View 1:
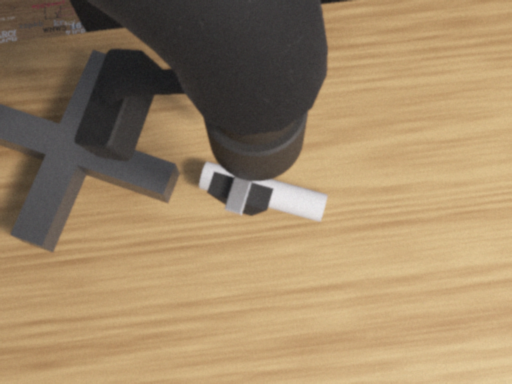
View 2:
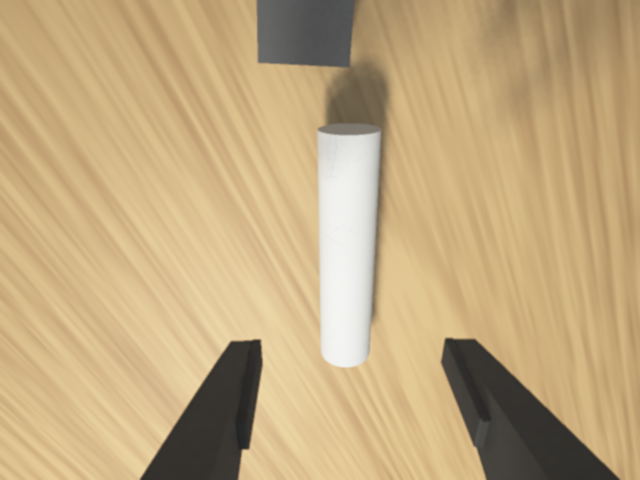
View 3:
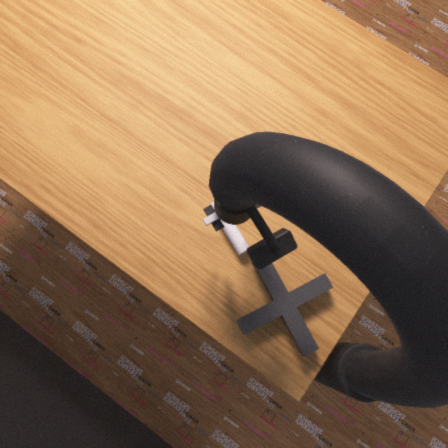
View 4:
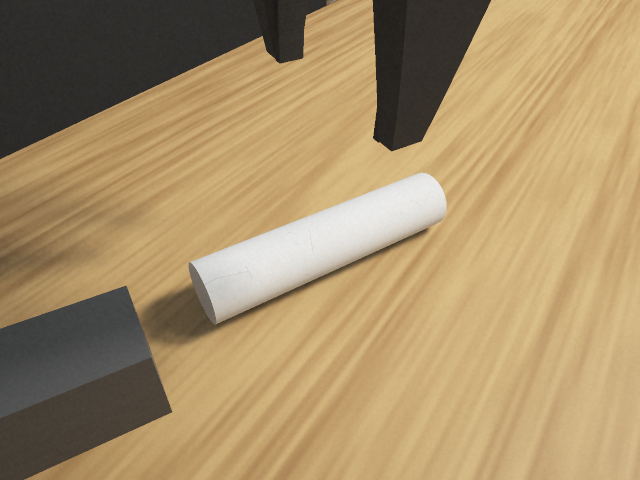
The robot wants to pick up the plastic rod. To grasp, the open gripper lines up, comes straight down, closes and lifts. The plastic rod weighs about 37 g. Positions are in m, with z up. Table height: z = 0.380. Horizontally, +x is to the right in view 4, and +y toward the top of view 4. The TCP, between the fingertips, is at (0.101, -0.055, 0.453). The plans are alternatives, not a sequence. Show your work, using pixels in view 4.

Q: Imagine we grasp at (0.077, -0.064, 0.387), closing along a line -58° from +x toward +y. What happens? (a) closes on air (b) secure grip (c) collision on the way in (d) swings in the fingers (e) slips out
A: Open fingertips: (231, 232) and (292, 318)
Their height above the table: 0.007 m
Way in: clear.
The fingers overlap it by 0.016 m from their tips.
Width at the pads: 0.022 m
Once gripped, the pads press on it head-on.
Weight: about 37 g
Center of mass: (327, 240), 0.028 m horizontally from the middle of where it's gripped
The pads can hold that.
Answer: b

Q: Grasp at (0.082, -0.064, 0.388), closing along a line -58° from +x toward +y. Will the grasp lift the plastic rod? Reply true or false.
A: Open fingertips: (242, 232) and (305, 318)
Their height above the table: 0.008 m
Way in: clear.
The fingers overlap it by 0.015 m from their tips.
Width at the pads: 0.022 m
Once gripped, the pads press on it head-on.
Weight: about 37 g
Center of mass: (327, 240), 0.024 m horizontally from the middle of where it's gripped
The pads can hold that.
Answer: true

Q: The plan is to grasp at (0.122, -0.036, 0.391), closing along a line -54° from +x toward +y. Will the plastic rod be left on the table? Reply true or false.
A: Open fingertips: (337, 184) and (417, 250)
Their height above the table: 0.011 m
Way in: clear.
The fingers overlap it by 0.012 m from their tips.
Width at the pads: 0.022 m
Once gripped, the pads press on it about 5° from head-on.
Weight: about 37 g
Center of mass: (327, 240), 0.025 m horizontally from the middle of where it's gripped
The pads can hold that.
Answer: false

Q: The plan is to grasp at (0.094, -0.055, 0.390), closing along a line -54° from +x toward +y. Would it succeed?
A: Open fingertips: (271, 214) and (346, 291)
Their height above the table: 0.010 m
Way in: clear.
The fingers overlap it by 0.012 m from their tips.
Width at the pads: 0.022 m
Once gripped, the pads press on it head-on.
Weight: about 37 g
Center of mass: (327, 240), 0.009 m horizontally from the middle of where it's gripped
The pads can hold that.
Answer: Yes

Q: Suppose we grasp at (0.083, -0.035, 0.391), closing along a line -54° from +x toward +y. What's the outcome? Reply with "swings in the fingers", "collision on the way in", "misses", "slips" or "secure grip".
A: Open fingertips: (249, 180) and (315, 246)
Their height above the table: 0.011 m
Way in: a finger hits the plastic rod at (326, 221).
Answer: collision on the way in

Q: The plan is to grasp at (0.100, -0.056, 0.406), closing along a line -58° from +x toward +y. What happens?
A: Open fingertips: (289, 183) and (363, 263)
Their height above the table: 0.026 m
Way in: clear.
Between the pads: nothing. They close 0.003 m short of it.
Answer: The fingers miss it, and close on air.
